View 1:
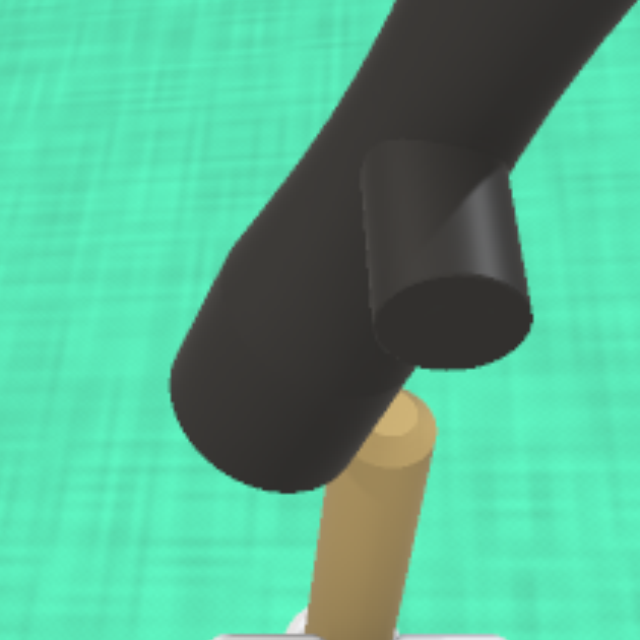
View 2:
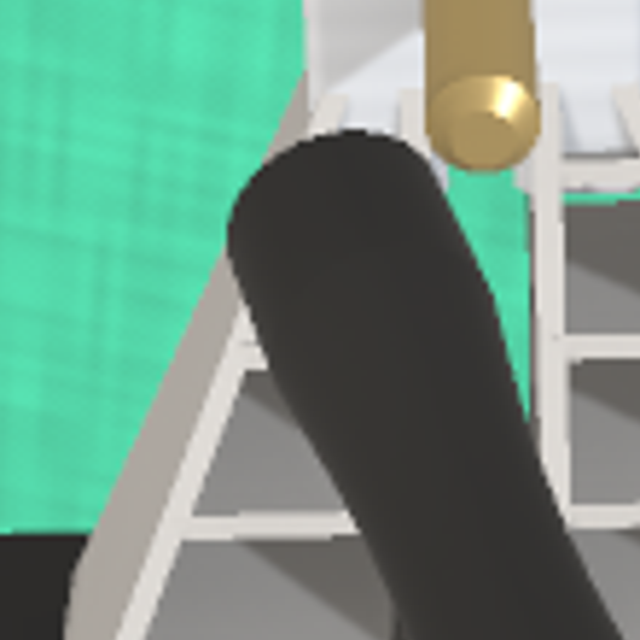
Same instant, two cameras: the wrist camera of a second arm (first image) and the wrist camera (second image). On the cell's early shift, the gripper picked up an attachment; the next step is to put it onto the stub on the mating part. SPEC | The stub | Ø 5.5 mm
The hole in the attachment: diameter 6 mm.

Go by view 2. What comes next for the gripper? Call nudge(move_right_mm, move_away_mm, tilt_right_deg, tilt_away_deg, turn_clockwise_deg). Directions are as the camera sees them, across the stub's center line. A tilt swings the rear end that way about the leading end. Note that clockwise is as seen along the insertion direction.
nudge(7.1, -2.2, -16, -2, 0)
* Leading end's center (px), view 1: (263, 405)
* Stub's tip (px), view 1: (388, 411)
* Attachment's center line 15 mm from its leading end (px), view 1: (370, 227)
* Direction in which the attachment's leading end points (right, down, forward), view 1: [-0.27, 0.70, 0.66]
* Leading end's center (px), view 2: (333, 219)
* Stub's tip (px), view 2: (483, 139)
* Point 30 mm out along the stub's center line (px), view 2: (502, 578)
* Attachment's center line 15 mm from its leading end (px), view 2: (422, 430)
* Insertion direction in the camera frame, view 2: [0.01, -0.48, 0.87]
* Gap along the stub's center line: 0.003 m
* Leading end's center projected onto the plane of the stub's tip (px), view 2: (334, 179)
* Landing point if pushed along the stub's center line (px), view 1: (259, 443)
